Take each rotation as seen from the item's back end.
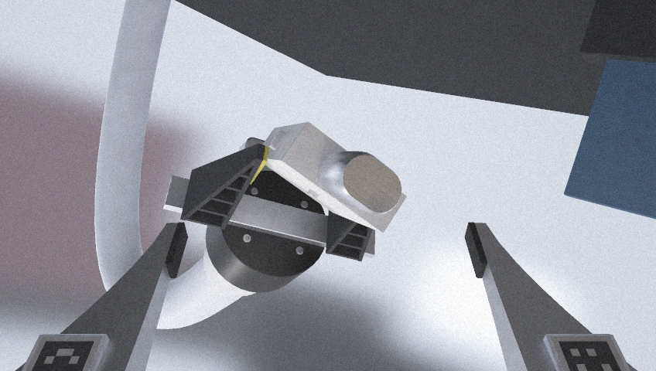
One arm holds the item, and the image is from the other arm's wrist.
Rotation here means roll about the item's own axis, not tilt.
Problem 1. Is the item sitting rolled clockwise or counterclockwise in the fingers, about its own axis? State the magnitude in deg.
counterclockwise, 19°
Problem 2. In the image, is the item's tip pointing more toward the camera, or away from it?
toward
